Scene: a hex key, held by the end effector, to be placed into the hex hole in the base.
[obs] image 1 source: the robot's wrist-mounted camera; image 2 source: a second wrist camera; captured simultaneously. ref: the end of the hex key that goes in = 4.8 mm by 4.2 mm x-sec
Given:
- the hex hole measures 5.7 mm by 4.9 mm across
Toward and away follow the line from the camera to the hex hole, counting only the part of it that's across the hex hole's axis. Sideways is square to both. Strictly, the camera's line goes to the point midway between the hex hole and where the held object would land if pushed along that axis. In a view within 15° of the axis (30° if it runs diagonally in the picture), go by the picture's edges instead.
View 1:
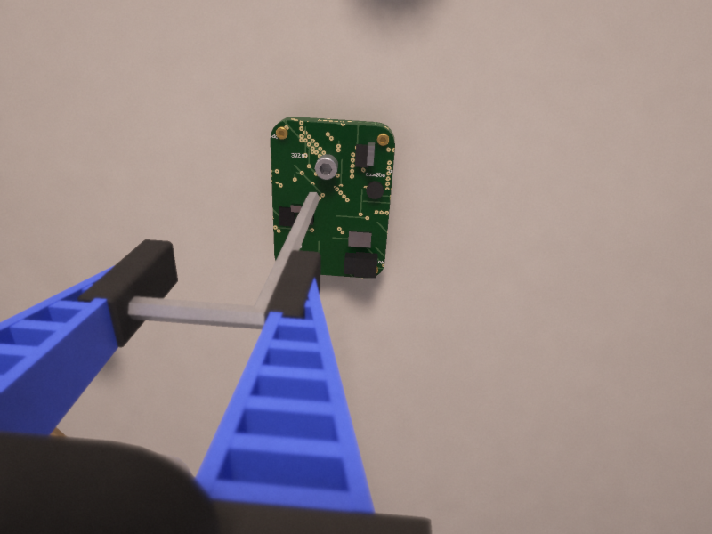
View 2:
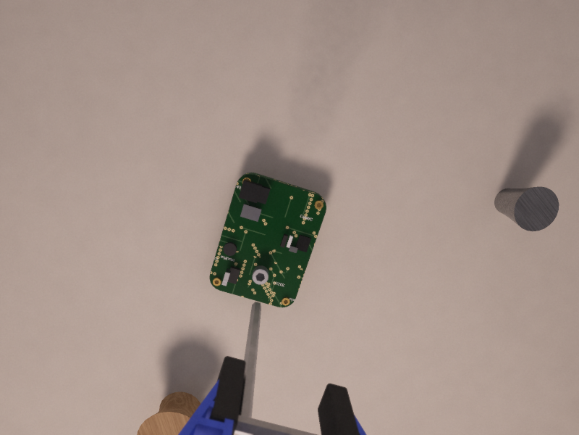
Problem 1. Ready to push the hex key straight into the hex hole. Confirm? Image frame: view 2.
Yes. It's lined up and straight, so slide it straight in.
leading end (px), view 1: [313, 197]
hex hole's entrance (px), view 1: [325, 169]
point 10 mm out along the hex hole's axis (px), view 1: [322, 175]
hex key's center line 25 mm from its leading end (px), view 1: [301, 223]
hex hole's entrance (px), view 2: [260, 277]
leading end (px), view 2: [256, 305]
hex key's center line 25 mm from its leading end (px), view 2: [253, 332]
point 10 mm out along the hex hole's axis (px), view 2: [259, 283]
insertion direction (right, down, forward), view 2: [-0.03, -0.21, 0.98]
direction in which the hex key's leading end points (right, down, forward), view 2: [-0.03, -0.21, 0.98]
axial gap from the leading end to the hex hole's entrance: 37.4 mm
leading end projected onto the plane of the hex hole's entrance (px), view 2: [260, 277]
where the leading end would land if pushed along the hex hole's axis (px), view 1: [325, 169]
